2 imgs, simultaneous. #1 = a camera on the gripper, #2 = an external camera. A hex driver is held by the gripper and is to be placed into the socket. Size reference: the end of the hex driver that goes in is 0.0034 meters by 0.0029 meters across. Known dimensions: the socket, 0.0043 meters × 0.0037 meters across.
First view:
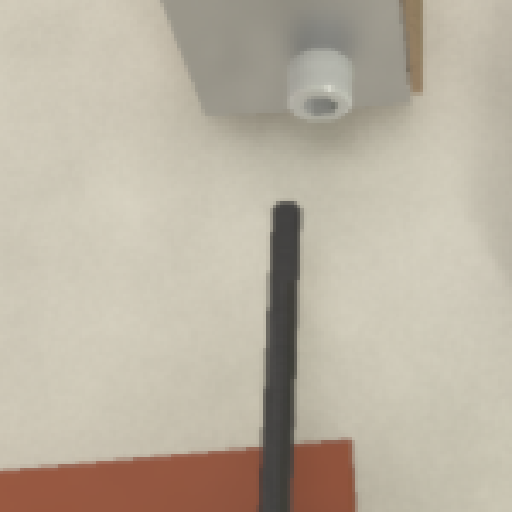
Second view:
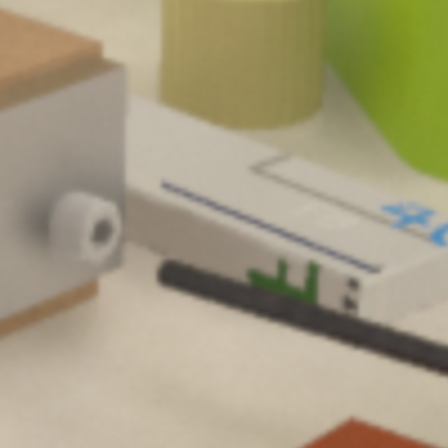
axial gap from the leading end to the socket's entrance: 12.4 mm
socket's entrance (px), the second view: (102, 233)
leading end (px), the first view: (286, 206)
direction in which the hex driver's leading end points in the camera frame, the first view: [0.05, -0.94, 0.35]
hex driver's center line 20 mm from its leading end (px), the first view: (280, 373)
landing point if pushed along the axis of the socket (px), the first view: (290, 108)

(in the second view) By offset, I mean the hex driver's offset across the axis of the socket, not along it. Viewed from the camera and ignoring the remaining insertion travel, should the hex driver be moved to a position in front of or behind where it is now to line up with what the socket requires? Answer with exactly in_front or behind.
behind
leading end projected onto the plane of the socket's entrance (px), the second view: (82, 241)

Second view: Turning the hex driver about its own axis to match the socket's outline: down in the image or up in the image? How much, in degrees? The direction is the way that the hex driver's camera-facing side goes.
Unclear from this view: probably between 8 degrees up and 28 degrees down. A closer look or another angle would help.
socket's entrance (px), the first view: (319, 106)

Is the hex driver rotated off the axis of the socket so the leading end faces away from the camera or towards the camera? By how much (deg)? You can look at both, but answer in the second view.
1 degree away

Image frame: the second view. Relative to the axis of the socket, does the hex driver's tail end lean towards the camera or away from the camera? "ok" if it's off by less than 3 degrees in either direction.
ok
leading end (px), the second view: (163, 272)
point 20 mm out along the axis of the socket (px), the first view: (315, 268)
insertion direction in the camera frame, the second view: [-0.78, -0.37, 0.51]
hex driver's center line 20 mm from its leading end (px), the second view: (301, 315)

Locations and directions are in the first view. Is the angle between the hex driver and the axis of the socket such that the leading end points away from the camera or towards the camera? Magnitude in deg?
3 degrees away

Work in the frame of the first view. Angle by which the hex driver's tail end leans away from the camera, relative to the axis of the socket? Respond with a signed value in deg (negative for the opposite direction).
-3
